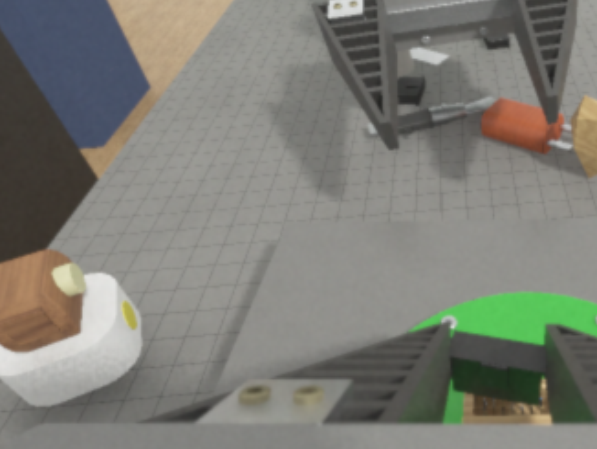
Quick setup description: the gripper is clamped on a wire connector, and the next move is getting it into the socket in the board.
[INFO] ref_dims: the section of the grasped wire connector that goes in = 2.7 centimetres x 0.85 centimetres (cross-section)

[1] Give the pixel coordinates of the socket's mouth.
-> (517, 401)

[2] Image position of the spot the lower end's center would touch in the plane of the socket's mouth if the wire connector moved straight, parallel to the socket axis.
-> (498, 395)

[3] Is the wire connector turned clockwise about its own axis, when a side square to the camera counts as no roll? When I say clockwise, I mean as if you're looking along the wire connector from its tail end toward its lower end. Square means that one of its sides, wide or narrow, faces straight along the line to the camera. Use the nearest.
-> Yes

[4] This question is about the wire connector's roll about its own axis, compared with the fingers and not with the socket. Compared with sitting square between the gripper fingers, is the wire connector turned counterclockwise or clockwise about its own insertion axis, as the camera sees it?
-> Clockwise

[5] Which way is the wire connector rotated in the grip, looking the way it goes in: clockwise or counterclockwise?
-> clockwise

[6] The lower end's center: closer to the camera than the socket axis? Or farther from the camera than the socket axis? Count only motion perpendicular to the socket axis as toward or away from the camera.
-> Farther

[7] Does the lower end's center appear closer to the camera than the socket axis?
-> No

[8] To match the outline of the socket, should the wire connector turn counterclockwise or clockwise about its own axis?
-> Counterclockwise

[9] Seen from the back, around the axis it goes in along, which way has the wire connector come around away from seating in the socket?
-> Clockwise

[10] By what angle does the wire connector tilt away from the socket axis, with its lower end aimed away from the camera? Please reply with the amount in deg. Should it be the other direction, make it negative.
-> -1

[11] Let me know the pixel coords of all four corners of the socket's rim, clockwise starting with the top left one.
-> (473, 388), (560, 386), (562, 414), (472, 416)

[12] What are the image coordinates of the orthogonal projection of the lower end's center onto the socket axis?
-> (517, 392)

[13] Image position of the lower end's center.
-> (497, 386)
